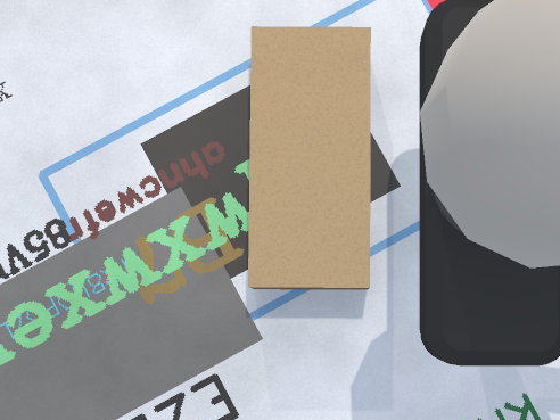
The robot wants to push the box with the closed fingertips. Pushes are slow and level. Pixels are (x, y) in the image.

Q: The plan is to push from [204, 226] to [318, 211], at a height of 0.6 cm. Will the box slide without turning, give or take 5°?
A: No
